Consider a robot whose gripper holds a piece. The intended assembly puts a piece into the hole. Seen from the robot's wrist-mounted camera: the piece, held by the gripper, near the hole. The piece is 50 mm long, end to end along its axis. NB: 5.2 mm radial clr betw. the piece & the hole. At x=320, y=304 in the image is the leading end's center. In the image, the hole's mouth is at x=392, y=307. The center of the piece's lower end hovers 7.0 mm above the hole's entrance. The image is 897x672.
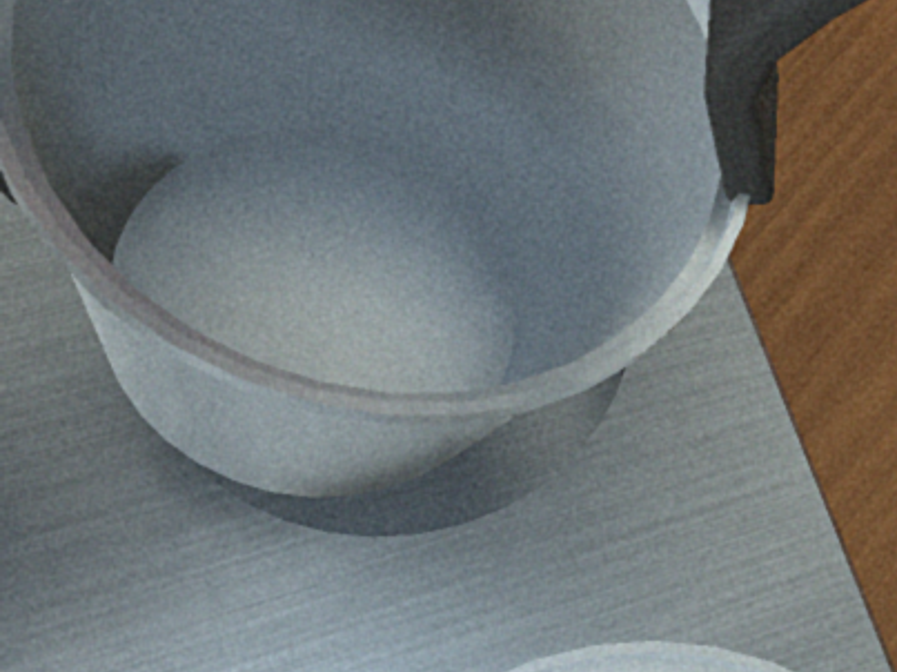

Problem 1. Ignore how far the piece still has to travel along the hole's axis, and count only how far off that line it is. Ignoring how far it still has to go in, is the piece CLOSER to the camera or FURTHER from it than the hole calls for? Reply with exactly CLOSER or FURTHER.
CLOSER
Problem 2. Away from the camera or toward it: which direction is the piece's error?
Toward the camera.
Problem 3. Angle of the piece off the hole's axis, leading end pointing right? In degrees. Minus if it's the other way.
-12
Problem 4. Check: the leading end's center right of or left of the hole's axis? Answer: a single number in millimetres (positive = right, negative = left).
-7.1
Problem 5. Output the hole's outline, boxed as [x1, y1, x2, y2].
[135, 103, 632, 535]
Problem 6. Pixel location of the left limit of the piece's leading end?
x=99, y=324
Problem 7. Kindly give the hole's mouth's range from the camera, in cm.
18.8 cm
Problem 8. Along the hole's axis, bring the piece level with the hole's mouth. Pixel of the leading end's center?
x=327, y=331
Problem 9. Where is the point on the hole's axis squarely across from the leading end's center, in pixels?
x=387, y=279
